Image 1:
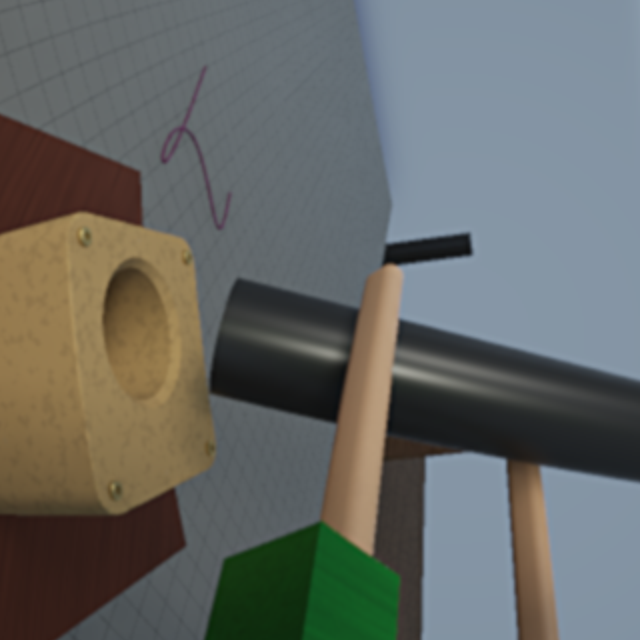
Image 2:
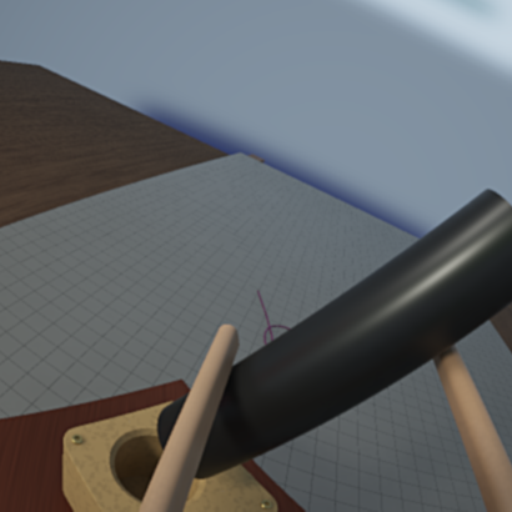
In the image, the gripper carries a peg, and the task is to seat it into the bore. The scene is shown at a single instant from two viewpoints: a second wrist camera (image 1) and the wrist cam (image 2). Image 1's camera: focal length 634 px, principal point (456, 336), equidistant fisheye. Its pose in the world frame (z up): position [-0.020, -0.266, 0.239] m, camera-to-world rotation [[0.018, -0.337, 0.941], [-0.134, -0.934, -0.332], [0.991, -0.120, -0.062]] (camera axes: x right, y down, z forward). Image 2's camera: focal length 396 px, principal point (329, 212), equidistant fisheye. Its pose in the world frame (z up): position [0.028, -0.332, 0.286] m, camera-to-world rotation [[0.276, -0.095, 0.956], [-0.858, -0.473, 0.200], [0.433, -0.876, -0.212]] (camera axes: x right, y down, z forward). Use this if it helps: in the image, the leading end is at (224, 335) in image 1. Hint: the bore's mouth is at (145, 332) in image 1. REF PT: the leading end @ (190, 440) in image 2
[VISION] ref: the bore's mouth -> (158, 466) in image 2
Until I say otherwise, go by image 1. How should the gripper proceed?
Tilt the peg's tail end 22 deg up in the image and 18 deg towards the camera, pivoting on its leading end. Shift the peg 3.4 mm up in the image and 7.3 mm towards the camera. Then guide it straight in.
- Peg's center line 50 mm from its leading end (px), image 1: (424, 384)
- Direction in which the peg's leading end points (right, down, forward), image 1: [-0.94, -0.24, -0.25]
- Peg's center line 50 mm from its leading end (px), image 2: (307, 376)
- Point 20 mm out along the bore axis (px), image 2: (169, 436)
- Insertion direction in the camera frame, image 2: [-0.43, 0.88, 0.21]
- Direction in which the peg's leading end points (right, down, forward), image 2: [-0.80, 0.59, 0.11]
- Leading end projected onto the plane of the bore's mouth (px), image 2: (179, 466)
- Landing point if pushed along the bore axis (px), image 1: (162, 344)
